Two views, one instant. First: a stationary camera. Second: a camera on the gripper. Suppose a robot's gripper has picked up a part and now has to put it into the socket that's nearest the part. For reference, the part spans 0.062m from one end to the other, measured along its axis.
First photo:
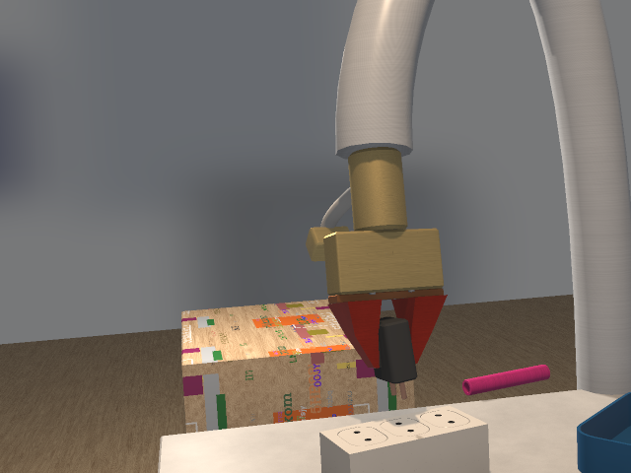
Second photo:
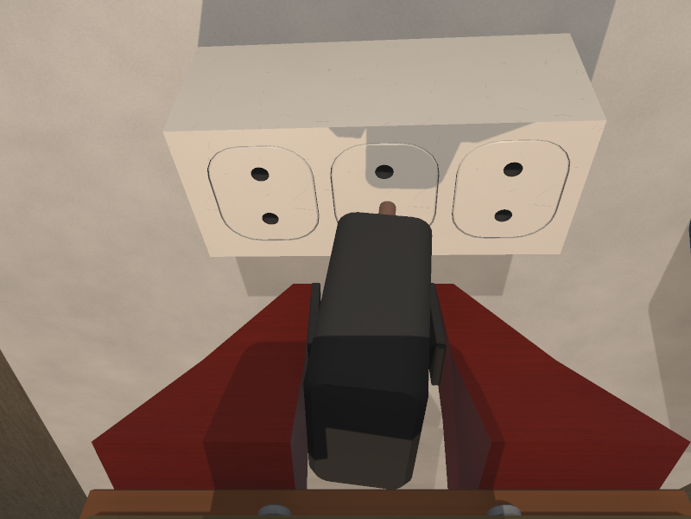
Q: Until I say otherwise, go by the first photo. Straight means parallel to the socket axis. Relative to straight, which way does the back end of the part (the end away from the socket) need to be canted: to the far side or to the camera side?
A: Camera side
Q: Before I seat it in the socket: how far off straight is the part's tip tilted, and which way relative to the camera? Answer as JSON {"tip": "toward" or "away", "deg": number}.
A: {"tip": "toward", "deg": 4}
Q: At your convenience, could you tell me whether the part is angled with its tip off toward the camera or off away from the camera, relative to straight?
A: Toward
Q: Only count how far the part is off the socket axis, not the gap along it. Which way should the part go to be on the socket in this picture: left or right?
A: right
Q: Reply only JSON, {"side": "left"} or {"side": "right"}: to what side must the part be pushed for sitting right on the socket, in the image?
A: {"side": "right"}
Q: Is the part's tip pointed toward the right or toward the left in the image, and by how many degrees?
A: Toward the right, 7°
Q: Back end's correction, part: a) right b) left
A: a
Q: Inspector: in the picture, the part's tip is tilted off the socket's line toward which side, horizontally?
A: Right
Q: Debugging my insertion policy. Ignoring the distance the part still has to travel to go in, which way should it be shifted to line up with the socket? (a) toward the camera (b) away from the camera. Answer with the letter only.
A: a
